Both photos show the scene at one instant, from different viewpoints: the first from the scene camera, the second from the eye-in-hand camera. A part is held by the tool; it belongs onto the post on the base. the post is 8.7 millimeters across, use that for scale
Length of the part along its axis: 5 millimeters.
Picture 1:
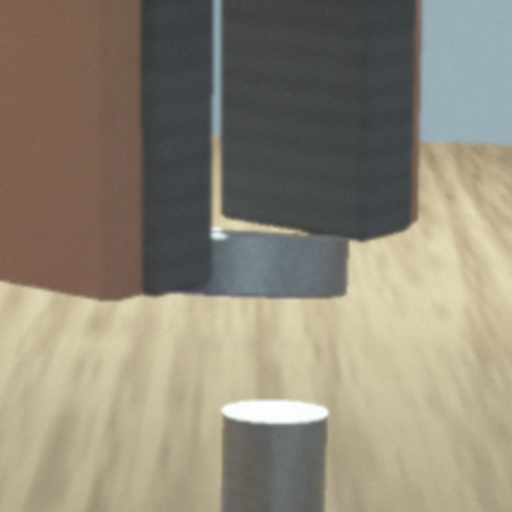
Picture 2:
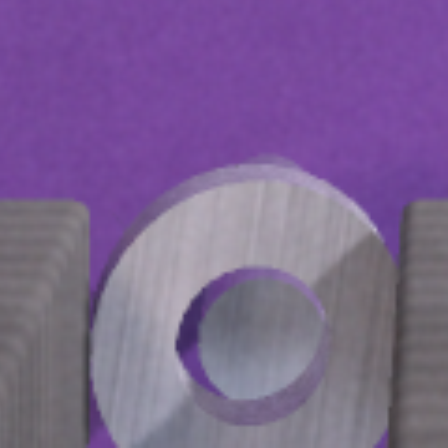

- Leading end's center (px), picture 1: [225, 290]
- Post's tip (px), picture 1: [275, 411]
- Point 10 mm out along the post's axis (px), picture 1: [278, 293]
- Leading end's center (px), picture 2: [248, 322]
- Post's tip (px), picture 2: [261, 342]
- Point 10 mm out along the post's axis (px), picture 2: [260, 398]
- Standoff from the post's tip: 10 mm
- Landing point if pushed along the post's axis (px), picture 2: [250, 272]
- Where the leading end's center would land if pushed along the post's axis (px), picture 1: [223, 405]
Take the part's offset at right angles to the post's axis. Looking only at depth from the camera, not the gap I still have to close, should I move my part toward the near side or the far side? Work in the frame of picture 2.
Toward the far side.
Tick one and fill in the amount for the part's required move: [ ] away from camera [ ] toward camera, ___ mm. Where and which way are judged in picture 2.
Away from camera, 5 mm
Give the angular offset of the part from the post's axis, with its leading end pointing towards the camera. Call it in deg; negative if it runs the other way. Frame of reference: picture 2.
-3
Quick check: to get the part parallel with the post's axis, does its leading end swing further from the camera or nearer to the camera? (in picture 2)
Nearer
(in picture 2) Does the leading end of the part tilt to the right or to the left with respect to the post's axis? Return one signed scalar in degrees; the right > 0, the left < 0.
-5
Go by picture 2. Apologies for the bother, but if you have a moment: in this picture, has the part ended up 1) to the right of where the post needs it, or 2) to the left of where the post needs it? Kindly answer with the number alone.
2
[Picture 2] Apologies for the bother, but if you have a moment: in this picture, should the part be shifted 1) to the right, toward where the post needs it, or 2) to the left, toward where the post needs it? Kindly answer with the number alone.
1
